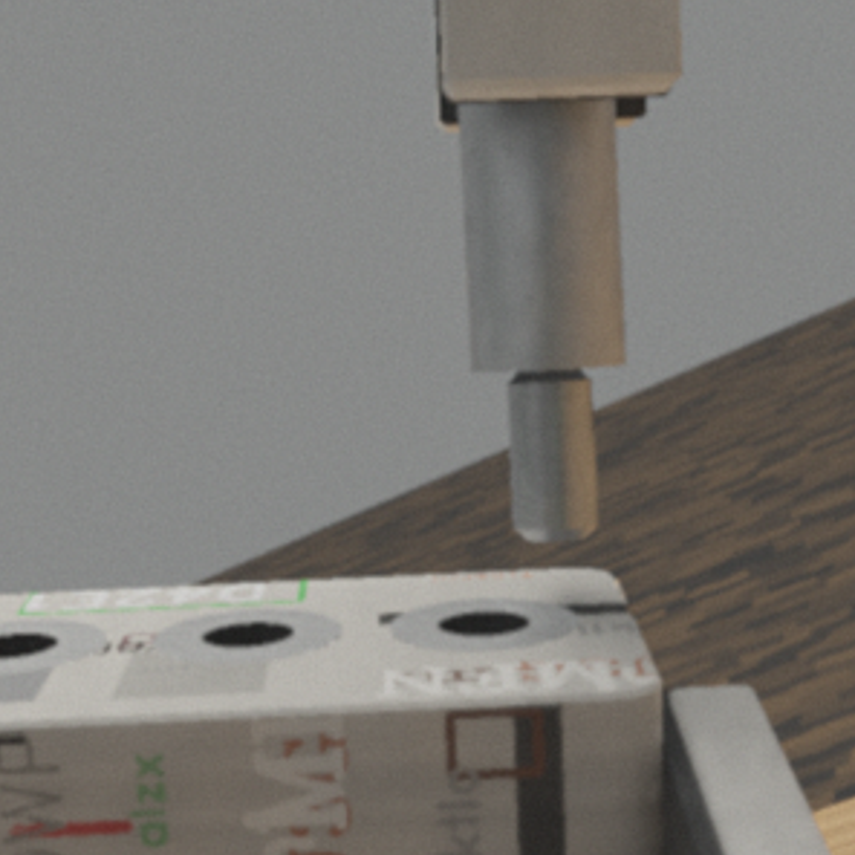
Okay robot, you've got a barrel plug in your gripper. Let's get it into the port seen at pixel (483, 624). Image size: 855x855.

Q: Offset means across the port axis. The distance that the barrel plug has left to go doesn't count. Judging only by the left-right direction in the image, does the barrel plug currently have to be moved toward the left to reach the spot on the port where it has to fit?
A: Yes
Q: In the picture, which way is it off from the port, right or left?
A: right
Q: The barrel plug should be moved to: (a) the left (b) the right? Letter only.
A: a
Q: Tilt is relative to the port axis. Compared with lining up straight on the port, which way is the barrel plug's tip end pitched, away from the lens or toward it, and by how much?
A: Toward the lens, 7°
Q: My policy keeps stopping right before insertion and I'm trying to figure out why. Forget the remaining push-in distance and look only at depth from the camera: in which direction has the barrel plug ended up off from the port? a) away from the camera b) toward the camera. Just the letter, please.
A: a
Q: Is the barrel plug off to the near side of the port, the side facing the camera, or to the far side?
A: far
